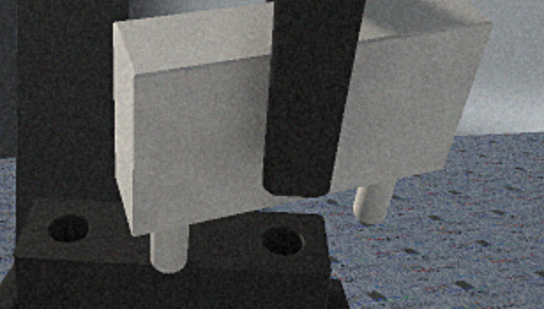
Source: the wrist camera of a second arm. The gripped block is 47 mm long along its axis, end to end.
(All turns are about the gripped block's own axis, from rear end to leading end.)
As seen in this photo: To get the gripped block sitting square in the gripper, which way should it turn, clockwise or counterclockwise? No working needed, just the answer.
Clockwise
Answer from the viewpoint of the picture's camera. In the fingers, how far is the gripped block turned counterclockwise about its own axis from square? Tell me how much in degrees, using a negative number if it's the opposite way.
+20.9
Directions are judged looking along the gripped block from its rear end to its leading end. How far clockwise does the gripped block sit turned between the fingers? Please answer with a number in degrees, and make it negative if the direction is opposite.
-20.9
